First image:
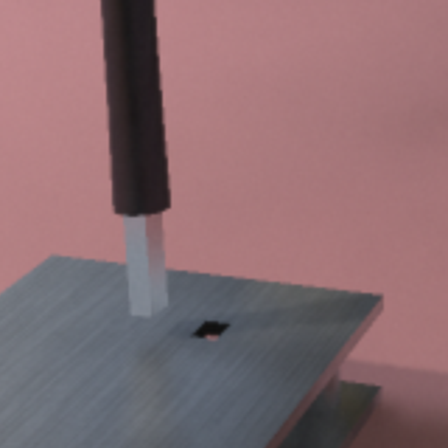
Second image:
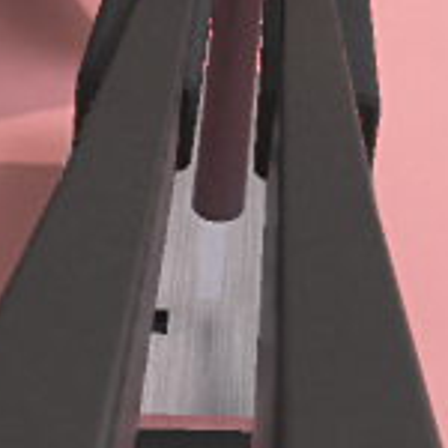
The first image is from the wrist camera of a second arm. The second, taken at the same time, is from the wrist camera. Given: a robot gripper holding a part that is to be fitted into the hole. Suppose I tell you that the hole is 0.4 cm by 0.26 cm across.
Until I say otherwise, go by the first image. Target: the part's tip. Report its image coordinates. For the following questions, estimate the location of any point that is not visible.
(149, 310)
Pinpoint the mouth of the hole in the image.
(211, 329)
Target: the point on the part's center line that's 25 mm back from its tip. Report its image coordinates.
(131, 57)
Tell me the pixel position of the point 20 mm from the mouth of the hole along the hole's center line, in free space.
(204, 136)
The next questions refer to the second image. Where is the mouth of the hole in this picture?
(154, 320)
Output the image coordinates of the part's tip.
(209, 287)
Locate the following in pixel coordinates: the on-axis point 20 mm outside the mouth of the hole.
(159, 150)
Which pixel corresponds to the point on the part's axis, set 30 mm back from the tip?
(235, 37)
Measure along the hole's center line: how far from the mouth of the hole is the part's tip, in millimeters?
2.4 mm
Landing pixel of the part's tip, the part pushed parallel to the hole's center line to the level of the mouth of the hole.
(208, 307)
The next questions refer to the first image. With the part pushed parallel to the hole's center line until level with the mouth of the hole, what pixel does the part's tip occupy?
(150, 332)
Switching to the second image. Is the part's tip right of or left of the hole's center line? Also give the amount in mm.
right, 5.6 mm
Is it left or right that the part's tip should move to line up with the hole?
left
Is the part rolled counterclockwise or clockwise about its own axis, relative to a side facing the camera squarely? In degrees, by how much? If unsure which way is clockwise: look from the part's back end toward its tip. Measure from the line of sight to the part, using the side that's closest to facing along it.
Unclear from this view: somewhere between 17° clockwise and 14° counterclockwise. A closer look or another angle would help.
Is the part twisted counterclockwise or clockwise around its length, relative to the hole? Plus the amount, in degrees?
Hard to tell from this view: probably between 15° clockwise and 16° counterclockwise. I'd look again from closer, or from another side.
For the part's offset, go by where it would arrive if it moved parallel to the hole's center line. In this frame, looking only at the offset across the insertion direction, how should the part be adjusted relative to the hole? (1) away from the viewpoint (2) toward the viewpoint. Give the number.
2
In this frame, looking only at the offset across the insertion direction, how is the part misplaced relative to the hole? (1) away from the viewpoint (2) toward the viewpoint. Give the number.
1
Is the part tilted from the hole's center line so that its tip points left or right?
left
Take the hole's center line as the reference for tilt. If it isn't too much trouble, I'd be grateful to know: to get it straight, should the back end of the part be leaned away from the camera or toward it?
Away
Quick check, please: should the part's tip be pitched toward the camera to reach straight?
Yes
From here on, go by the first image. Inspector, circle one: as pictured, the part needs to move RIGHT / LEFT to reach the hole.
Right
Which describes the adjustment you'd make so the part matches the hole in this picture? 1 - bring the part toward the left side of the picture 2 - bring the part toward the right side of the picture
2
